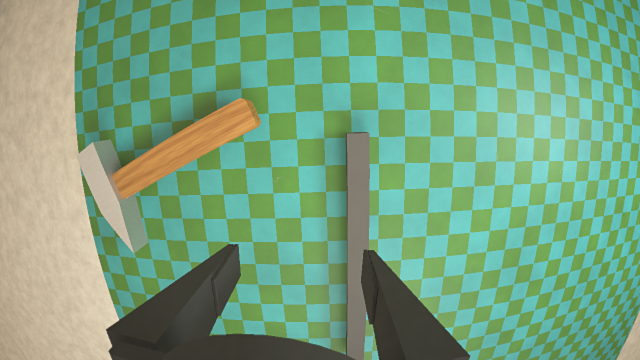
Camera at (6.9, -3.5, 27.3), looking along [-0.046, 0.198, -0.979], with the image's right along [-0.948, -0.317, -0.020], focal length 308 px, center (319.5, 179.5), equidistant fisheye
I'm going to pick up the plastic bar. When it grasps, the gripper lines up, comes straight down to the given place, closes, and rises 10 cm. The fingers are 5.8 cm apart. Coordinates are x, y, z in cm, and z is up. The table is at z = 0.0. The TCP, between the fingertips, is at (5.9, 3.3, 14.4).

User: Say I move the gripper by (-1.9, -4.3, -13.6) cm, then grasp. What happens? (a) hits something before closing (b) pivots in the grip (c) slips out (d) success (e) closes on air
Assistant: d

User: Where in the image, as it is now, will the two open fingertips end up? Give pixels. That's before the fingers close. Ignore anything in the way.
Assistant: (315, 152) and (382, 155)

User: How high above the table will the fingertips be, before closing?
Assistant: 0.8 cm

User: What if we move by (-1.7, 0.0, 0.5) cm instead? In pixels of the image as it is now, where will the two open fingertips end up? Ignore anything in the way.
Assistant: (271, 276) and (395, 279)

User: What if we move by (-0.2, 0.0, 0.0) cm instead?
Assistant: (244, 261) and (366, 266)

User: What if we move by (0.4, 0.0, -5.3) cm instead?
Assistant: (254, 221) and (346, 224)

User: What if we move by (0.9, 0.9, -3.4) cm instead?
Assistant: (236, 241) and (335, 246)
